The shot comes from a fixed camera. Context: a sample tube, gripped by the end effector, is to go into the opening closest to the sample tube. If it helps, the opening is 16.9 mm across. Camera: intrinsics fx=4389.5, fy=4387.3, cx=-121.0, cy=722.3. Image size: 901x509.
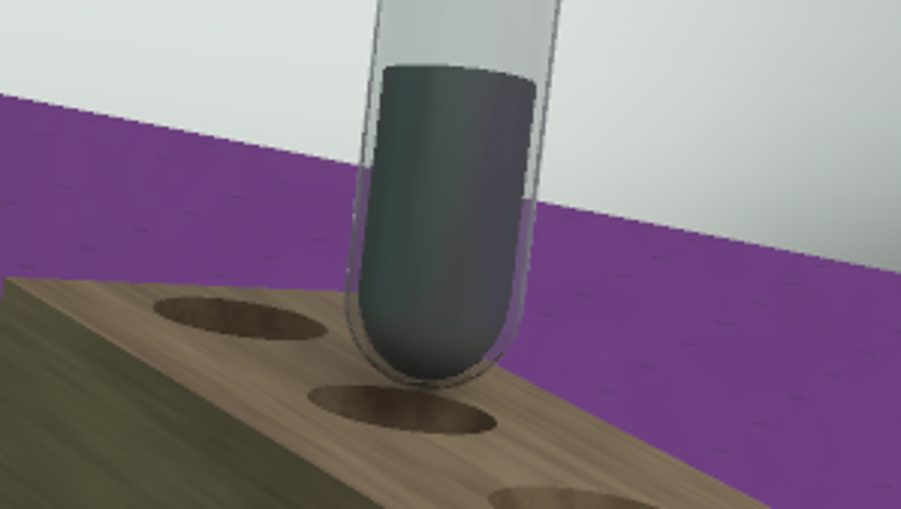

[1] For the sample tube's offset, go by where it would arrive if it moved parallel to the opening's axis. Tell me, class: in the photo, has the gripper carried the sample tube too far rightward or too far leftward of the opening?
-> It has carried it too far rightward.
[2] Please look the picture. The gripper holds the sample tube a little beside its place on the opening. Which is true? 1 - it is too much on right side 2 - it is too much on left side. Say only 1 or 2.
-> 1
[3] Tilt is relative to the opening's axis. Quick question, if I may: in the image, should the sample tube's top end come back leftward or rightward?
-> It should come back 3° rightward.
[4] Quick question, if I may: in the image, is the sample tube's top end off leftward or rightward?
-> It is off 3° leftward.
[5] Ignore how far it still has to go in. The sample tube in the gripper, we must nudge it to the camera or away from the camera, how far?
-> To the camera, 6.1 mm.
